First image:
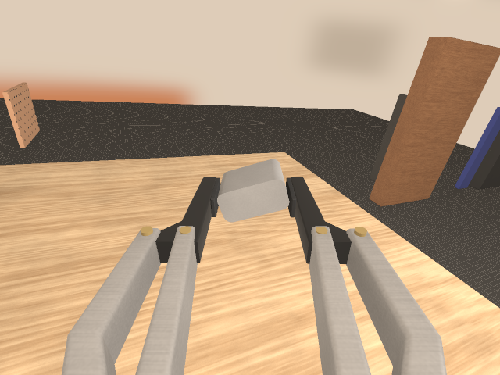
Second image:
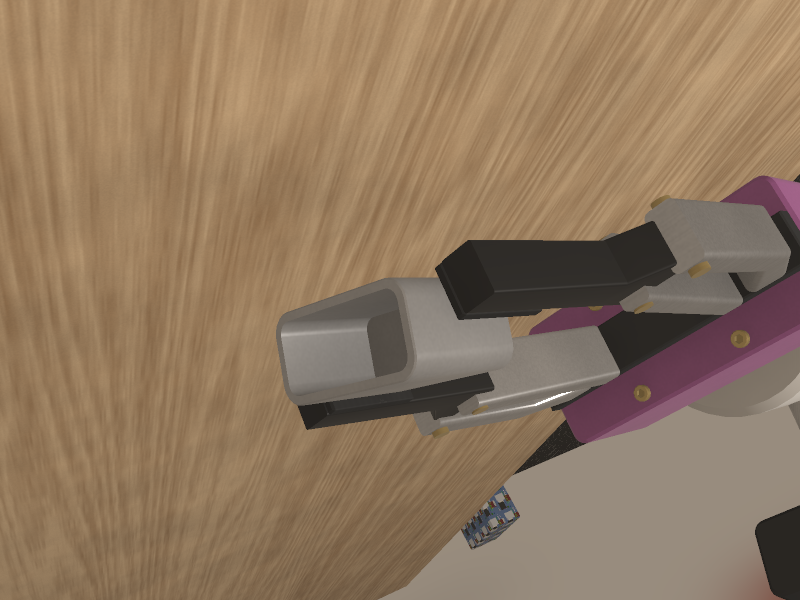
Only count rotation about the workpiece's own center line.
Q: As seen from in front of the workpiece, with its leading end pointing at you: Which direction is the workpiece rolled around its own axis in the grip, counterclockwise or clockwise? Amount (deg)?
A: 17° clockwise
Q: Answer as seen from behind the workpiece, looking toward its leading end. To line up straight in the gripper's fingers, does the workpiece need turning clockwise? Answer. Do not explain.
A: yes
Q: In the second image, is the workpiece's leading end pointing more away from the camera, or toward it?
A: toward
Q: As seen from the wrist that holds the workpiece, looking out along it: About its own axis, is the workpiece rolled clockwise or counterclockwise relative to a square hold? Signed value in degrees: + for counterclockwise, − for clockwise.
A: +17
